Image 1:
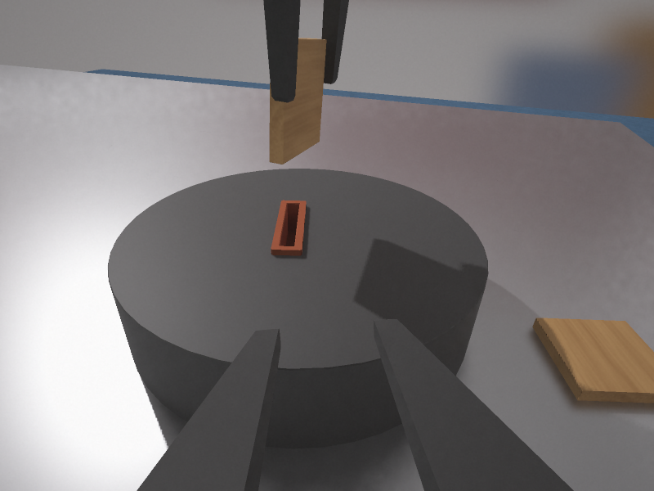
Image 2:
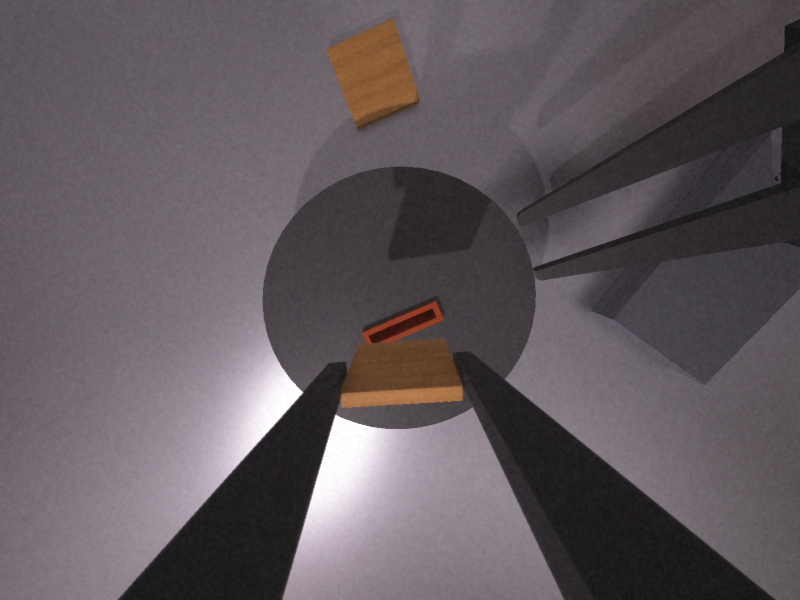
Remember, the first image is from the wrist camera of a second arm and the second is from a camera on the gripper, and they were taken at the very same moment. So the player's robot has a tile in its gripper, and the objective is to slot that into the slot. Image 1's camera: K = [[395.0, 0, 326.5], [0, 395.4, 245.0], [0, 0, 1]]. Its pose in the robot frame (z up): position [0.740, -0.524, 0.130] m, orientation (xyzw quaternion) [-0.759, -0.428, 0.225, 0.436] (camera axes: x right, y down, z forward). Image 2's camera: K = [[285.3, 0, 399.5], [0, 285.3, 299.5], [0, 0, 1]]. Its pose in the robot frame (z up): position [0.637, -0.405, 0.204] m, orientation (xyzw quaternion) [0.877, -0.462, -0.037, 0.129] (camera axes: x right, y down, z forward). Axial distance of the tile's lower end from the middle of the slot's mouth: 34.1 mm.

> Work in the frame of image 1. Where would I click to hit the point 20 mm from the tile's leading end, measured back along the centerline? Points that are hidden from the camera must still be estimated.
[298, 102]
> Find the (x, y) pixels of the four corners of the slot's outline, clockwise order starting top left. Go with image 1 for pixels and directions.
[287, 203], [299, 203], [294, 245], [279, 245]
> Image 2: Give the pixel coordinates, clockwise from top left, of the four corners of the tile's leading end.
[358, 344], [444, 338], [444, 349], [359, 355]
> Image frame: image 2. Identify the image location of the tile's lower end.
[401, 346]
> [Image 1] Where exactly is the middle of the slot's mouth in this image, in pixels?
[290, 222]
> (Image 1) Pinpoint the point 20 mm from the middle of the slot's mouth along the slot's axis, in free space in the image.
[289, 182]
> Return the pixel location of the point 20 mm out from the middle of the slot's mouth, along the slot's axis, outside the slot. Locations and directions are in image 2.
[404, 339]
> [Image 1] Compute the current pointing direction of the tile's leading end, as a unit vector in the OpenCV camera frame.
[-0.08, 0.87, 0.48]
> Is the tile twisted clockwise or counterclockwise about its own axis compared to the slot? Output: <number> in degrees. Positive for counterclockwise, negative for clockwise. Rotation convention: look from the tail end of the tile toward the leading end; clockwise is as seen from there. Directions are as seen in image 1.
-19
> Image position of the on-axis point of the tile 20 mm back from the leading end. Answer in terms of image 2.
[401, 365]
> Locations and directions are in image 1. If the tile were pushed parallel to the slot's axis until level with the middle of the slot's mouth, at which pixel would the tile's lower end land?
[297, 221]
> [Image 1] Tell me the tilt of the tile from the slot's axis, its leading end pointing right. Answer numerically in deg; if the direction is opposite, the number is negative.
-3
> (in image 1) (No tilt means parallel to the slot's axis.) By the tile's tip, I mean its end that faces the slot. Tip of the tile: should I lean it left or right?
Right.
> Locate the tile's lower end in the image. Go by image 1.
[296, 151]
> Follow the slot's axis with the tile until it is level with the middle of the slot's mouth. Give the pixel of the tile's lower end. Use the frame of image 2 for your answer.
[398, 323]
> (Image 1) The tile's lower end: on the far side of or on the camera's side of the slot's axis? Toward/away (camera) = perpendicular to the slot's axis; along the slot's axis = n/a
far side
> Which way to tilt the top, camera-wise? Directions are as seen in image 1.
Toward the camera.
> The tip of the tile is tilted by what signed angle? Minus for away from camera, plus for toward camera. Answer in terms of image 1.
+2°
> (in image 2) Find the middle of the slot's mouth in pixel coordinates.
[402, 326]
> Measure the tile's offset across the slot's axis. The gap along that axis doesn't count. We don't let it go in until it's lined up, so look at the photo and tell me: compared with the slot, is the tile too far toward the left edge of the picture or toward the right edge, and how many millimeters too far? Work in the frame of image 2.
Toward the left edge, 2.2 mm
